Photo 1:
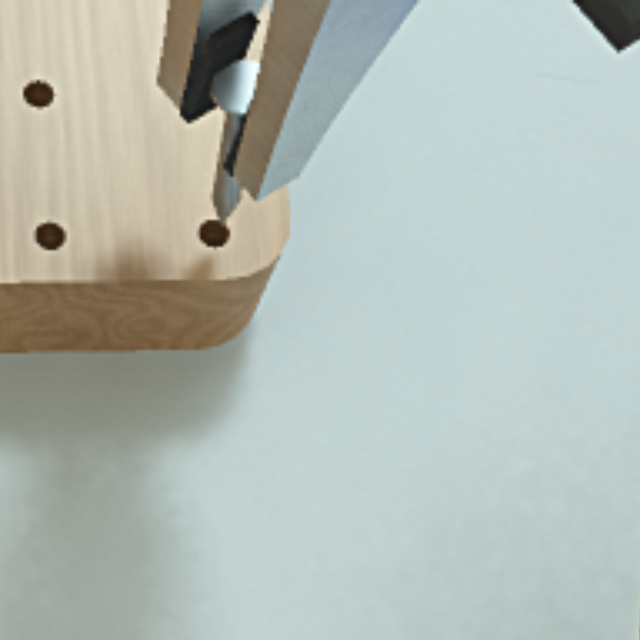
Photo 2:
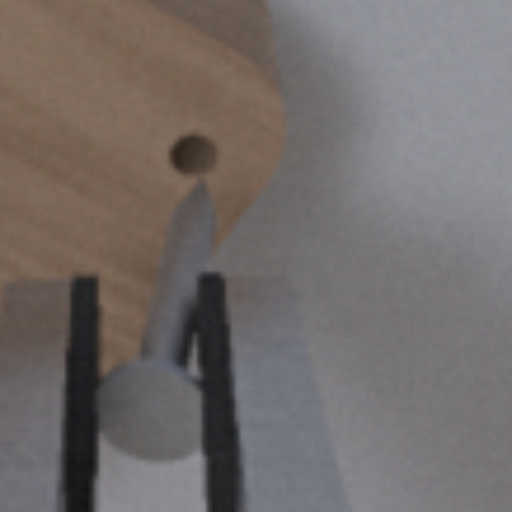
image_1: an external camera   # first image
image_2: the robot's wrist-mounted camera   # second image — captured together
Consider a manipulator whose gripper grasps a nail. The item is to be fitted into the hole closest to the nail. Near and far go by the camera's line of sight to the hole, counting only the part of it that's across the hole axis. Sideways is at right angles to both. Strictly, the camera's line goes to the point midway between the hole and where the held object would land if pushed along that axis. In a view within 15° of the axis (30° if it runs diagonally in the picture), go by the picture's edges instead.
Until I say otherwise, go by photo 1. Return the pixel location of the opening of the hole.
(213, 233)
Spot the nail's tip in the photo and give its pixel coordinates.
(221, 223)
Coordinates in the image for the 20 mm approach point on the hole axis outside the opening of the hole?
(241, 168)
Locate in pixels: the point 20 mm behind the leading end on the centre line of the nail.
(235, 142)
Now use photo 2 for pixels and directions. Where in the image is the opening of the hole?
(193, 155)
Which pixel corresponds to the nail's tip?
(202, 181)
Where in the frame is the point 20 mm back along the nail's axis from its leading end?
(174, 311)
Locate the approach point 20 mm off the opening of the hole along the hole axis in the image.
(201, 279)
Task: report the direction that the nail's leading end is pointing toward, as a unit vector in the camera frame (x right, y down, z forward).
[0.17, -0.41, 0.90]
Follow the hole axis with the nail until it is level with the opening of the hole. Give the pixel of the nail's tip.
(200, 156)
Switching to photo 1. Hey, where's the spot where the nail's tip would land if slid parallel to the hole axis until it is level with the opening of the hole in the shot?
(216, 237)
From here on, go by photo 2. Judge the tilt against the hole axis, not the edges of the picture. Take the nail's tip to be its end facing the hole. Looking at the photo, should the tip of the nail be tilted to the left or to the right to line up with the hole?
To the left.
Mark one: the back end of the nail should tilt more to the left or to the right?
right
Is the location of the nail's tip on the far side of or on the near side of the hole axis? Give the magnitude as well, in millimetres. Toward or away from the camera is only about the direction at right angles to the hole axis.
0 mm
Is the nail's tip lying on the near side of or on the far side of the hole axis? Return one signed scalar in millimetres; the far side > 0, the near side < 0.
0
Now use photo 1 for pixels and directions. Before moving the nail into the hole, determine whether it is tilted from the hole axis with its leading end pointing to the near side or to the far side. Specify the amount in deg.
5° to the near side
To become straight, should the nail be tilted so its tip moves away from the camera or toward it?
It should be tilted so its tip moves away from the camera.
